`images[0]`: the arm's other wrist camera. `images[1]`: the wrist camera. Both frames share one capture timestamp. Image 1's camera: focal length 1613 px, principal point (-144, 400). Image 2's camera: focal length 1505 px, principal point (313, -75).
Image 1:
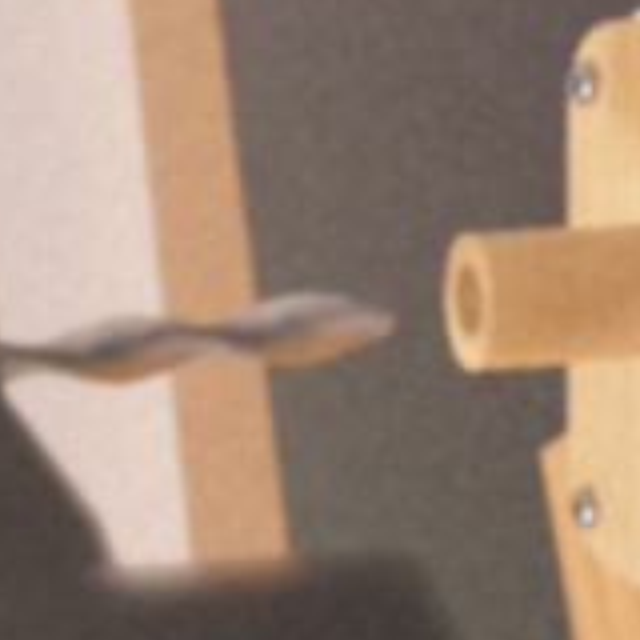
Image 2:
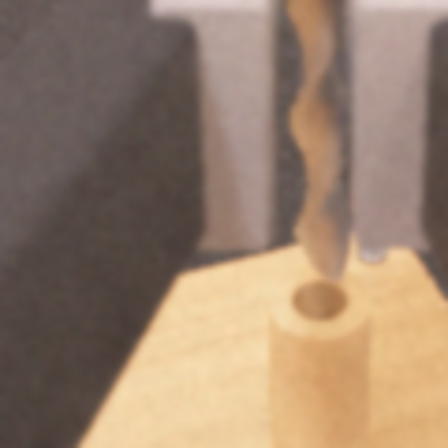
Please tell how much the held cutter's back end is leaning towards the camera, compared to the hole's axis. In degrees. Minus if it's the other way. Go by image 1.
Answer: 1.4
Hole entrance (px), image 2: (319, 300)
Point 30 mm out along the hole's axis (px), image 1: (103, 326)
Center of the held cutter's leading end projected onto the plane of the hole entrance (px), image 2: (324, 322)
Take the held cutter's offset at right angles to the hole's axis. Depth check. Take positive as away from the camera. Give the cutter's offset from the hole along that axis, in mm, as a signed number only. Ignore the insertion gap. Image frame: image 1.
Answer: -3
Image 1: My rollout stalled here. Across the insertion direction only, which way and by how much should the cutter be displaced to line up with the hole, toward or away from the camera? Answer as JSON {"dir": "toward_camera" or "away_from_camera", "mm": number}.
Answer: {"dir": "away_from_camera", "mm": 3}
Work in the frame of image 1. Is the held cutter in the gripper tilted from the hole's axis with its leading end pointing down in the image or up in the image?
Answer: Up
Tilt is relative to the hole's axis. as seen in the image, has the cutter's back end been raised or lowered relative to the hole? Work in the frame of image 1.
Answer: it's been lowered.
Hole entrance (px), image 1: (468, 302)
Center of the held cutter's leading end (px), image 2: (324, 264)
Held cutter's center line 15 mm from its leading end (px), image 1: (196, 341)
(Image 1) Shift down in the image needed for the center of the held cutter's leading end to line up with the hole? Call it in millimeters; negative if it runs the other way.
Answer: -1
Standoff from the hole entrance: 8 mm
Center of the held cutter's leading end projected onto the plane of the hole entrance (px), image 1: (482, 314)
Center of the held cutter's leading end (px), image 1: (382, 321)
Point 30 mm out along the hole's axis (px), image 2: (320, 68)
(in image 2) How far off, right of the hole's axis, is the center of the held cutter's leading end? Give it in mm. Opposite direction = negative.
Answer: 0
